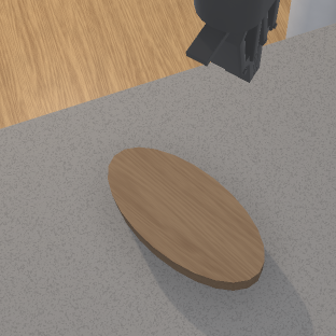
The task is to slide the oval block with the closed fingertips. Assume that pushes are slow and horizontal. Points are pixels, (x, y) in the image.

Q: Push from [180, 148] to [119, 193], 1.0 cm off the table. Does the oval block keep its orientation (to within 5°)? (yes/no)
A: no
